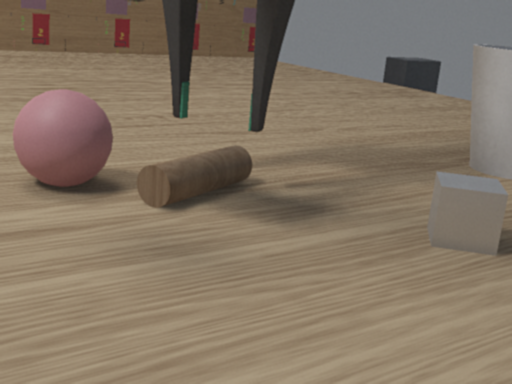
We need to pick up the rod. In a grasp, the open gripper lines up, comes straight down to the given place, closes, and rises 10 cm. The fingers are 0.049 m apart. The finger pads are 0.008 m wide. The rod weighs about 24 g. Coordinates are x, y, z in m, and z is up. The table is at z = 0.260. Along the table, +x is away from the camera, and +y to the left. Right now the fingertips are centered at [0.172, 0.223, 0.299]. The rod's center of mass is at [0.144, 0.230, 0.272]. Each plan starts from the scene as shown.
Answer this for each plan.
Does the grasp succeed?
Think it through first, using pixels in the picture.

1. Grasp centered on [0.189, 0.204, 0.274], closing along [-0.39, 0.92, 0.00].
Open fingertips: [208, 159] and [274, 158]
Their height above the table: 0.014 m
Way in: clear.
The fingers overlap it by 0.010 m from their tips.
They only catch its edge, so the first finger pushes it aside.
Answer: No

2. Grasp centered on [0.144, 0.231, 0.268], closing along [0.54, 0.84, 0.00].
Open fingertips: [166, 173] and [229, 189]
Their height above the table: 0.008 m
Way in: clear.
The fingers overlap it by 0.017 m from their tips.
Width at the pads: 0.024 m
Once gripped, the pads press on it head-on.
Weight: about 24 g
Center of mass: [198, 174], 0.001 m horizontally from the middle of where it's gripped
The pads can hold that.
Answer: Yes

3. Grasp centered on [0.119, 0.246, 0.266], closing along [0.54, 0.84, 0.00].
Open fingertips: [137, 184] and [201, 202]
Their height above the table: 0.006 m
Way in: clear.
The fingers overlap it by 0.019 m from their tips.
Width at the pads: 0.024 m
Once gripped, the pads press on it head-on.
Weight: about 24 g
Center of mass: [198, 174], 0.029 m horizontally from the middle of where it's gripped
The pads can hold that.
Answer: Yes

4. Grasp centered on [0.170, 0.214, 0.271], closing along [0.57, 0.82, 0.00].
Open fingertips: [197, 159] and [257, 175]
Their height above the table: 0.011 m
Way in: clear.
The fingers overlap it by 0.013 m from their tips.
Width at the pads: 0.024 m
Once gripped, the pads press on it head-on.
Weight: about 24 g
Center of mass: [198, 174], 0.031 m horizontally from the middle of where it's gripped
The pads can hold that.
Answer: Yes

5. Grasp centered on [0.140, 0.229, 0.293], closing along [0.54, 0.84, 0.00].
Open fingertips: [170, 136] and [235, 150]
Their height above the table: 0.033 m
Way in: clear.
Between the pads: nothing. They close 0.008 m short of it.
Answer: No

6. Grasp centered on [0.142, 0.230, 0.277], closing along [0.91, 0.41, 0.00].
Open fingertips: [186, 158] and [213, 178]
Their height above the table: 0.017 m
Way in: clear.
The fingers overlap it by 0.008 m from their tips.
They meet a corner or a slope.
That's too steep for friction to hold.
Answer: No

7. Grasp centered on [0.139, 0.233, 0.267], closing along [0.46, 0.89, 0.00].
Open fingertips: [159, 175] and [227, 191]
Their height above the table: 0.007 m
Way in: clear.
The fingers overlap it by 0.017 m from their tips.
Width at the pads: 0.024 m
Once gripped, the pads press on it about 5° from head-on.
Weight: about 24 g
Center of mass: [198, 174], 0.006 m horizontally from the middle of where it's gripped
The pads can hold that.
Answer: Yes

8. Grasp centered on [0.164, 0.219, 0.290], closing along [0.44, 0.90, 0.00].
Open fingertips: [187, 134] and [254, 147]
Their height above the table: 0.030 m
Way in: clear.
Between the pads: nothing. They close 0.005 m short of it.
Answer: No
